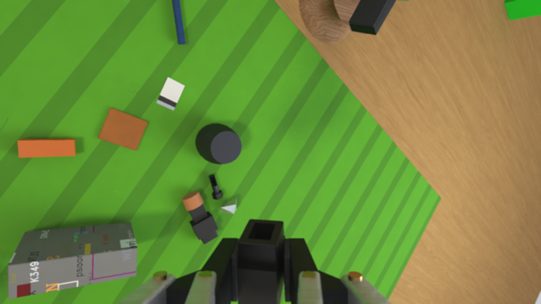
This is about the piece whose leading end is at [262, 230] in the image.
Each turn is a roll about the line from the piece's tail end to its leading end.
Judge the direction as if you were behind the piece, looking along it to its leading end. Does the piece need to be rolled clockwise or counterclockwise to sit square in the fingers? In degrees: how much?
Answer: clockwise, 9°
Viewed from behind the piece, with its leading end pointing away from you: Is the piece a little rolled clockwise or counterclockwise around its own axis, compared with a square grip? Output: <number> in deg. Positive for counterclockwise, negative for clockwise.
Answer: +9
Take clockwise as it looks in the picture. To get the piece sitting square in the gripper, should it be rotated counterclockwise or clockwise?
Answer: counterclockwise
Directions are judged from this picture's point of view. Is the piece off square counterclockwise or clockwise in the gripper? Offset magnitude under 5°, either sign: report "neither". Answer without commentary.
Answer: clockwise
